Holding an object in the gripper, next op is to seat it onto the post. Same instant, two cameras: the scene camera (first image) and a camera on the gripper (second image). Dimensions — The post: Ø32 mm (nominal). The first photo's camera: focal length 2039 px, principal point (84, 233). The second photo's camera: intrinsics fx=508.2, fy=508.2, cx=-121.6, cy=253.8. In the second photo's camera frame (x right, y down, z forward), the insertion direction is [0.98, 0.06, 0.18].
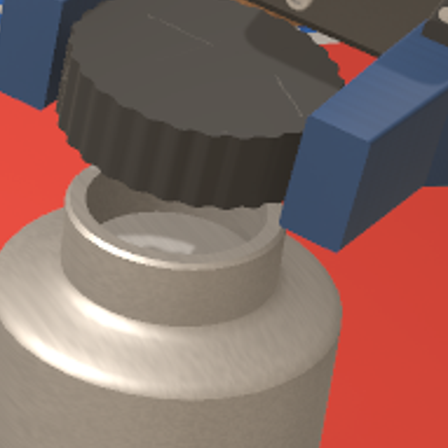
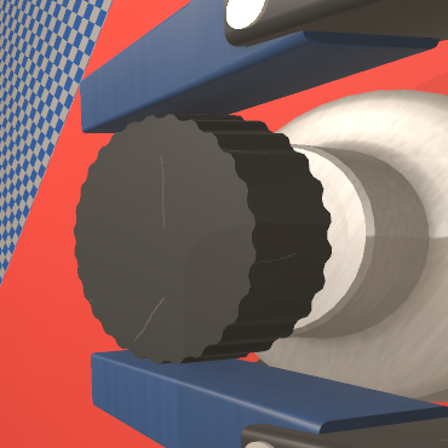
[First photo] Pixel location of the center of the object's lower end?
(191, 129)
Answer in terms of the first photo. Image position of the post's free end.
(176, 203)
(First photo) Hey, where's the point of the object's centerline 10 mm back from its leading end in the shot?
(205, 69)
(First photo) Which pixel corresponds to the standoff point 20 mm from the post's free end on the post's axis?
(191, 81)
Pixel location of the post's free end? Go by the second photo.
(263, 240)
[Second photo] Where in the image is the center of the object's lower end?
(205, 237)
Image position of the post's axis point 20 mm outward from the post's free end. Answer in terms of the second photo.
(158, 232)
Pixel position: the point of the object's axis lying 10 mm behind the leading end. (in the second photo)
(151, 240)
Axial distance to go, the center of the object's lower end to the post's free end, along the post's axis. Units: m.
0.0121 m
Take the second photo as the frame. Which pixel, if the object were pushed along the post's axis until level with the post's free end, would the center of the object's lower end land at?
(267, 242)
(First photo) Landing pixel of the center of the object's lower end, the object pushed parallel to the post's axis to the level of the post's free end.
(182, 202)
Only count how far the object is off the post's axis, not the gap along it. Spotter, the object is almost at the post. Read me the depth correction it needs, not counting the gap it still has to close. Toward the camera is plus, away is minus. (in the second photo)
-0.9 mm
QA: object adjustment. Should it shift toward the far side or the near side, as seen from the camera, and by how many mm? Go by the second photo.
Far side, 0.9 mm
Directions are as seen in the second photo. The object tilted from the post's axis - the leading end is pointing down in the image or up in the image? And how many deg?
Up, 6 degrees
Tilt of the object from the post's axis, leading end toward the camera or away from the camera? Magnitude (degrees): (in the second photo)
Away, 1 degree
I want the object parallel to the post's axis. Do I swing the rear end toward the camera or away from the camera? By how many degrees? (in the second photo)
Away, 1 degree
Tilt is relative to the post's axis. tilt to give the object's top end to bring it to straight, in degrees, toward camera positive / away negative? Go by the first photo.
-2°
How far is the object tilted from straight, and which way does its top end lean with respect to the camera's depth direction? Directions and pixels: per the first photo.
2 degrees, top end toward the camera
